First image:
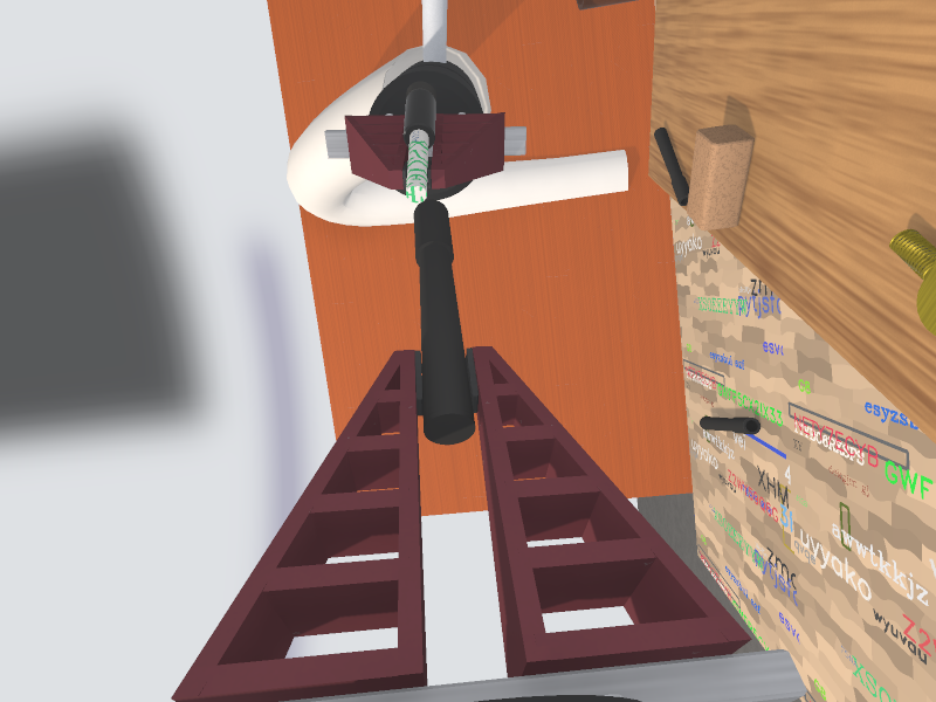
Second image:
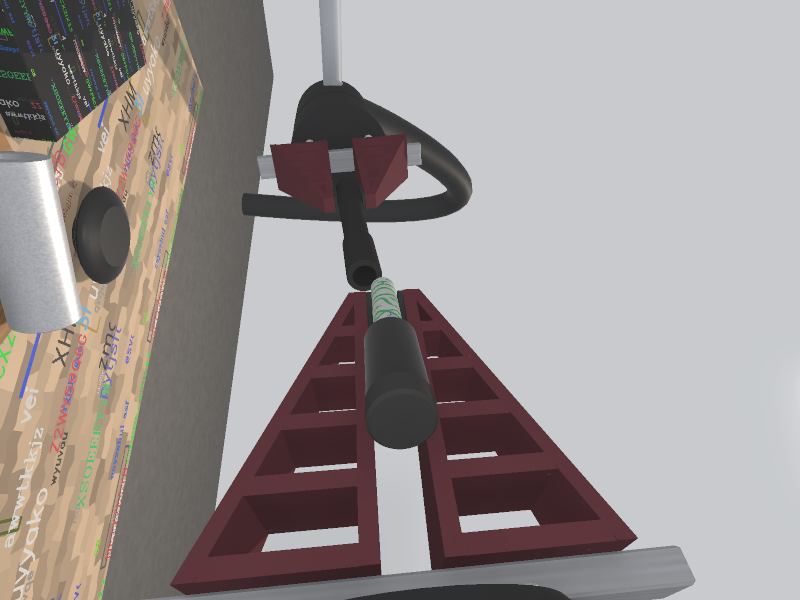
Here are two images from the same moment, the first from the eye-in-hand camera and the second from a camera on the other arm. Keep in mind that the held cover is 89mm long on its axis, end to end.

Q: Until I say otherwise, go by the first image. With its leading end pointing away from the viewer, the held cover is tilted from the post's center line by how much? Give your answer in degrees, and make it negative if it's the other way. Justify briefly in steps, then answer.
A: Leading end at (431, 214)
50 mm back along its center line: (439, 312)
If it were straight, that would be at (428, 334)
The difference has a component of 19.8 px toward the viewer
At about 2.23 px/mm, that's 19.8 / 2.23 = 8.9 mm
Its rear end leans asin(8.9 / 50) = 10° that way, so its leading end points away from the viewer
Final answer: 10

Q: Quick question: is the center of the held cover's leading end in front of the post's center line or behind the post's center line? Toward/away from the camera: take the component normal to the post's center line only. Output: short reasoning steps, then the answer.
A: The first image: leading end at (431, 214), post at (416, 194)
The second image: leading end at (364, 276), post at (382, 288)
Let g be the gap along the axis, d the offset away from the first image's camera, and s the offset to the right in the first image
s ≈ 5.3 mm
In the first image it looks 6.2 mm out along the axis: 0.62 g + 0.78 d - 0.02 s = 6.2
In the second image it looks 4.8 mm out along the axis: 0.36 g - 0.93 d = 4.8
Solving: g = 11.2 mm, d = -0.8 mm
Final answer: In front

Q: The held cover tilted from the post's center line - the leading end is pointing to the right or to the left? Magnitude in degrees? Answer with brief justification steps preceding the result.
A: Leading end at (431, 214)
50 mm back along its center line: (439, 312)
If it were straight, that would be at (428, 334)
The difference has a component of 9.8 px to the right
At about 3.64 px/mm, that's 9.8 / 3.64 = 2.7 mm
Its rear end leans asin(2.7 / 50) = 3° that way, so its leading end points to the left
Final answer: Left, 3°
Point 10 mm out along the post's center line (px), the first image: (415, 213)
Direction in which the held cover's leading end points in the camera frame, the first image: [-0.10, -0.71, 0.70]
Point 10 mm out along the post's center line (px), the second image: (381, 277)
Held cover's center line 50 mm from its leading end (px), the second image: (353, 218)
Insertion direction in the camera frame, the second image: [0.09, 0.38, -0.92]
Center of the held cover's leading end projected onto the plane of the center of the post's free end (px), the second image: (365, 288)
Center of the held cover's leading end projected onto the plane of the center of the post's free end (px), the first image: (431, 193)
